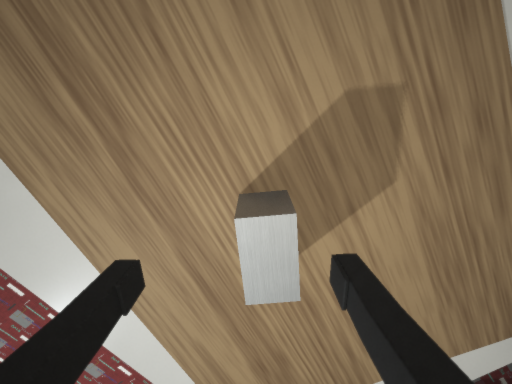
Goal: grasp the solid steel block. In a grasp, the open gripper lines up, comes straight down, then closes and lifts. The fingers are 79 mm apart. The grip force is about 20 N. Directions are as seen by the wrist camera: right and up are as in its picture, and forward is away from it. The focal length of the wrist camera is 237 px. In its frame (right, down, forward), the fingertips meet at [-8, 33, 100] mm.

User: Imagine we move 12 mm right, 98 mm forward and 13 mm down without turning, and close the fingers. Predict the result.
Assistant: It's held firmly, and lifts cleanly.
